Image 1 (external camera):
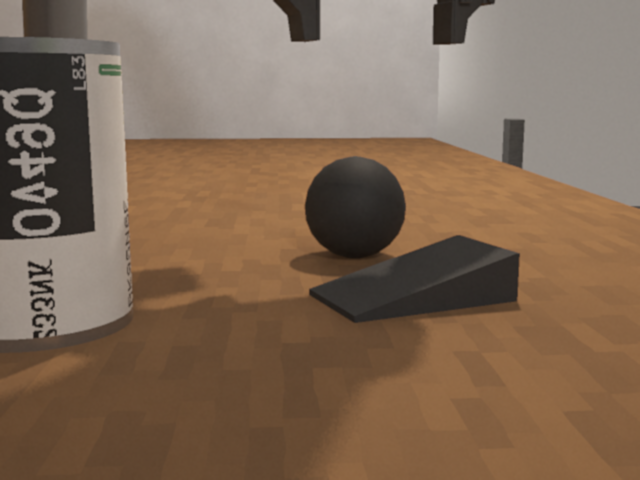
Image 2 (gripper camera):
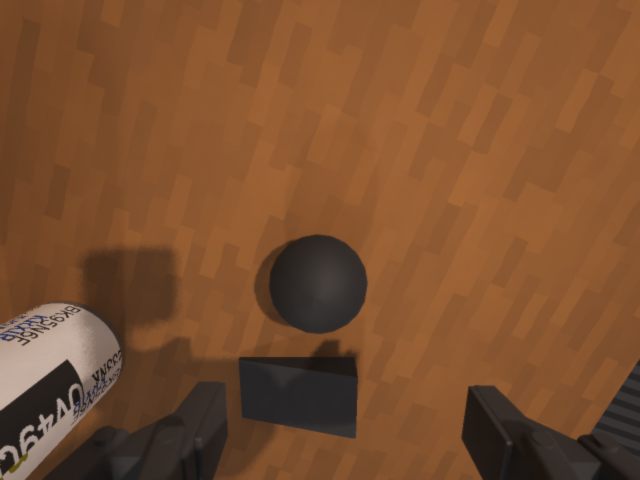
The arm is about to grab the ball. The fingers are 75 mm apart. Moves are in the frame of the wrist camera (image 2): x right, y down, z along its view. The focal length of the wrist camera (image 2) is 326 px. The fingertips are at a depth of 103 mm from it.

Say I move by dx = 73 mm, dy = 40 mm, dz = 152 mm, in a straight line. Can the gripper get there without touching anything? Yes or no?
No

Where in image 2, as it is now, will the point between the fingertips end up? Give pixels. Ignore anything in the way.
[424, 360]

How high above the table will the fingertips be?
-23 mm
